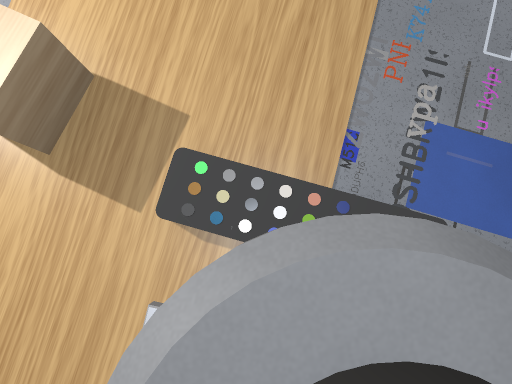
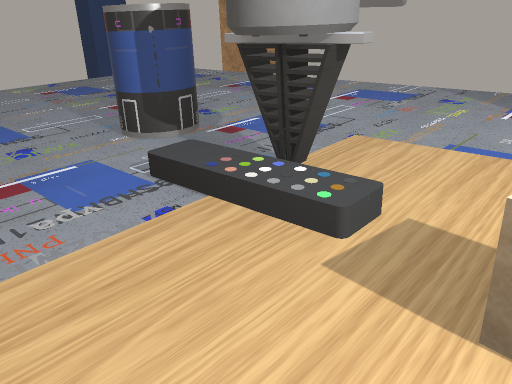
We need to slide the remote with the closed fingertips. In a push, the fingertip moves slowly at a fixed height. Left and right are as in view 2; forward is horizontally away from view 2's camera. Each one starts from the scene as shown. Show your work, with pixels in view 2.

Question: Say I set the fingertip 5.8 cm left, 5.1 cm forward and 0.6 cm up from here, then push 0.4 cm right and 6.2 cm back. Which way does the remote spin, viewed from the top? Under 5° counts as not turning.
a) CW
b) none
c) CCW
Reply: Center of mass: [250, 178]
Path: [213, 138] to [210, 162]
Looking along the push, its line passes 2.5 cm right of the center of mass.
Pushing on the right turns it counterclockwise.
Answer: c

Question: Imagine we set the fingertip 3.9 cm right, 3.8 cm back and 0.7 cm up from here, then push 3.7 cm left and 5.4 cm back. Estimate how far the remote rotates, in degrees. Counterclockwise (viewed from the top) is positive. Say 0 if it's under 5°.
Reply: Center of mass: [250, 178]
Path: [364, 169] to [313, 208]
Looking along the push, its line passes 5.6 cm left of the center of mass.
Pushing on the left turns it clockwise.
Answer: -30

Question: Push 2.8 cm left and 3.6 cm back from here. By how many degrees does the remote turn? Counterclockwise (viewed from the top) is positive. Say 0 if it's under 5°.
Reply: Center of mass: [250, 178]
Path: [292, 162] to [250, 182]
Looking along the push, its line passes 0.1 cm right of the center of mass.
That leaves almost no lever to turn it.
Answer: 0

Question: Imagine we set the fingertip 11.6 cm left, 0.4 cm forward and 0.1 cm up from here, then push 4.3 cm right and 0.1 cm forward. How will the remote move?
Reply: Center of mass: [250, 178]
Path: [123, 165] to [186, 163]
Looking along the push, its line passes 4.4 cm left of the center of mass.
Pushing on the left turns it clockwise.
Answer: It slides, and turns clockwise by about 10° (seen from above).

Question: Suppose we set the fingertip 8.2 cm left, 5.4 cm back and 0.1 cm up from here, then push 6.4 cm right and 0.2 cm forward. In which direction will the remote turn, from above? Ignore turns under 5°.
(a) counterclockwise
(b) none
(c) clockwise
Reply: Center of mass: [250, 178]
Path: [155, 195] to [268, 190]
Looking along the push, its line passes 1.5 cm right of the center of mass.
Pushing on the right turns it counterclockwise.
Answer: a

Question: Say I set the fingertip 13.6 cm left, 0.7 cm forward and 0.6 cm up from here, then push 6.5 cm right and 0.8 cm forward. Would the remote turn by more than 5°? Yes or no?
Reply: Center of mass: [250, 178]
Path: [94, 157] to [190, 151]
Looking along the push, its line passes 5.7 cm left of the center of mass.
Pushing on the left turns it clockwise.
Answer: Yes
